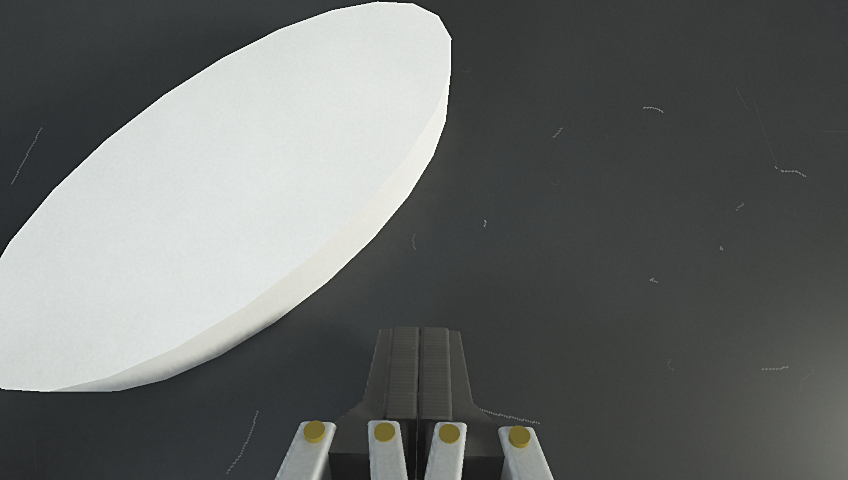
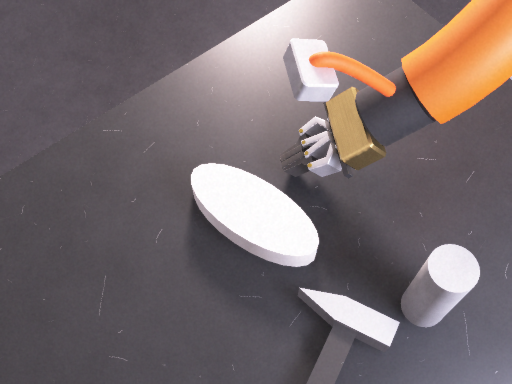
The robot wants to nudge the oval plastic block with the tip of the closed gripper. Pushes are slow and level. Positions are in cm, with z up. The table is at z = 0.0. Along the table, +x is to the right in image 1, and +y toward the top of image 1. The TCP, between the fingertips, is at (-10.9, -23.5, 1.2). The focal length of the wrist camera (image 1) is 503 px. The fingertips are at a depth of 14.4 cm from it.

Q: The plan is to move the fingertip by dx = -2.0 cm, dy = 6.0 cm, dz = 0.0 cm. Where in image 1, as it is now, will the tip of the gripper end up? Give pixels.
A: (357, 165)

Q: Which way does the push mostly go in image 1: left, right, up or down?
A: up

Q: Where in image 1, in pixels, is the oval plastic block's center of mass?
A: (249, 193)

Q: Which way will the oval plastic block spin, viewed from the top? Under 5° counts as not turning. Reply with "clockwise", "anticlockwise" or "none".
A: anticlockwise
